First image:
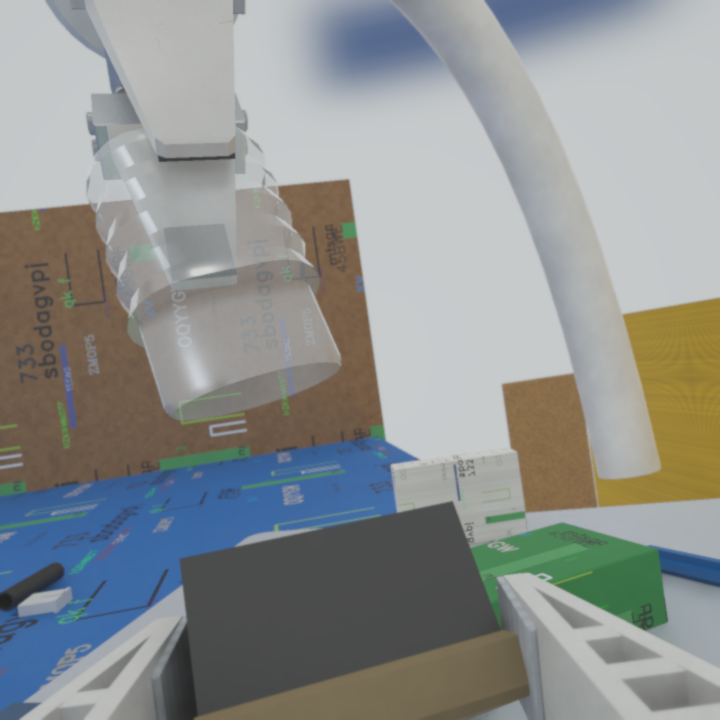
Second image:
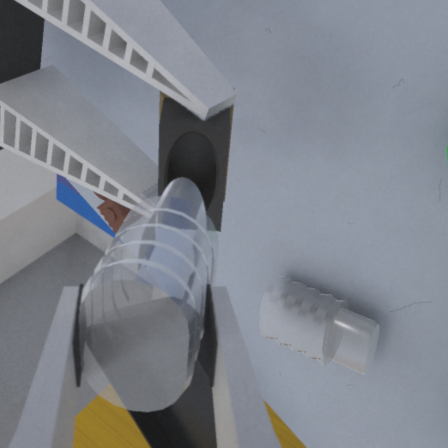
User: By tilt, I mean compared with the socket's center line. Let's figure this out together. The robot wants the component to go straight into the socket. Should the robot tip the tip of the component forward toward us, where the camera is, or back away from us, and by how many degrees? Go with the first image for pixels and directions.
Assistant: Forward toward us, 9 degrees.

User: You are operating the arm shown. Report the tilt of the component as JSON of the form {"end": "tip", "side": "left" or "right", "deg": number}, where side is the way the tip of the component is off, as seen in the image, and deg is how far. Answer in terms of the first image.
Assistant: {"end": "tip", "side": "right", "deg": 7}

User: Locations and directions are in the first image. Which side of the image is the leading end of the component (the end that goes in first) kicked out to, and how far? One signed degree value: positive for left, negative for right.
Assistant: -7°

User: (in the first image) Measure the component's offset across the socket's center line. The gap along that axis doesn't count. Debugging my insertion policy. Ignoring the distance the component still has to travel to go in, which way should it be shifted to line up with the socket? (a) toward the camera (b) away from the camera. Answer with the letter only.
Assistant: b

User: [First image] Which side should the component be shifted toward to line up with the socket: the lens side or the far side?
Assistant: the far side

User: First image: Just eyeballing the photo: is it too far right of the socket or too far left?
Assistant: It's too far left.

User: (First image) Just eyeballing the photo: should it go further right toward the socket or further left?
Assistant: It should go further right.

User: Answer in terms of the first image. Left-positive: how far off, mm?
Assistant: 3.0 mm
